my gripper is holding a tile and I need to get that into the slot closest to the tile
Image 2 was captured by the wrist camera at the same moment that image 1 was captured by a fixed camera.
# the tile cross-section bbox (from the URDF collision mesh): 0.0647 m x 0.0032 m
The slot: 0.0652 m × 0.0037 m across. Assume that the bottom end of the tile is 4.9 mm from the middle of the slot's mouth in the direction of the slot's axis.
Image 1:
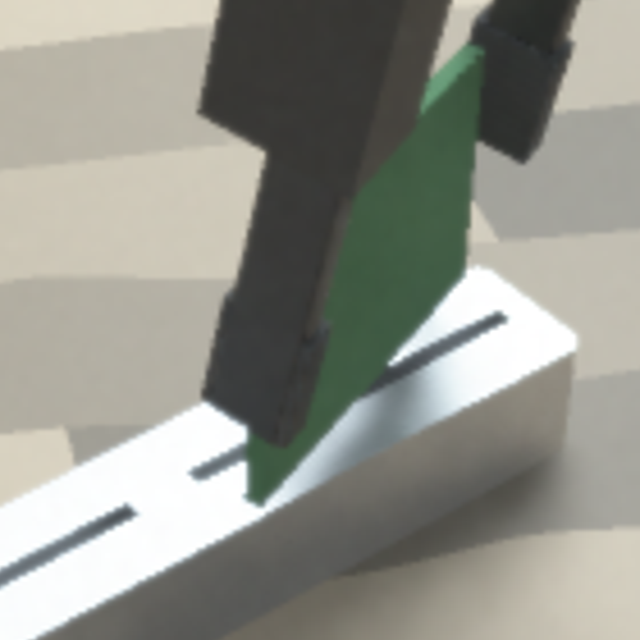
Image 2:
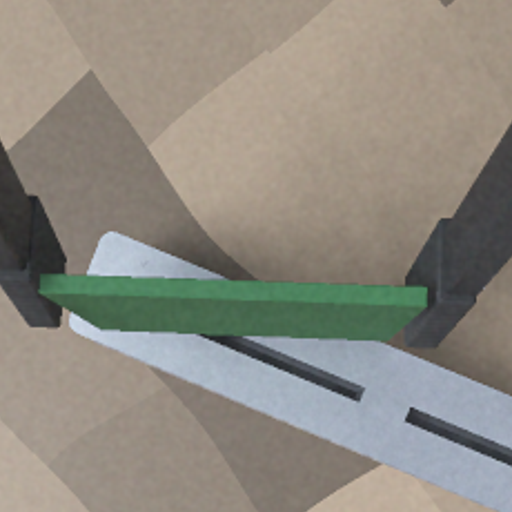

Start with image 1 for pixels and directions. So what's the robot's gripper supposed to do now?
Twist the tile 20° clockwise, as seen from its back end. Move the tile 0.8 mm left and 3.2 mm away from the camera. Then push it straight in.
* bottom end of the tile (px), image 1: [359, 385]
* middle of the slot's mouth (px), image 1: [353, 393]
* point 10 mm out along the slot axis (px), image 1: [355, 347]
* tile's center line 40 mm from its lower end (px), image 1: [369, 189]
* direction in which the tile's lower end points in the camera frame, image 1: [0.08, 0.79, 0.60]
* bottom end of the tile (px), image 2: [242, 328]
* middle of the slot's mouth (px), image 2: [232, 341]
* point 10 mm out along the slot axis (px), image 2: [229, 335]
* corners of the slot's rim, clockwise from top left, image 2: [107, 280], [365, 387], [359, 402], [101, 294]
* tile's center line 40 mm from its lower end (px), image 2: [232, 297]
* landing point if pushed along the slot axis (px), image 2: [243, 331]
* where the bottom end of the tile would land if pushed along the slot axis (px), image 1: [357, 407]
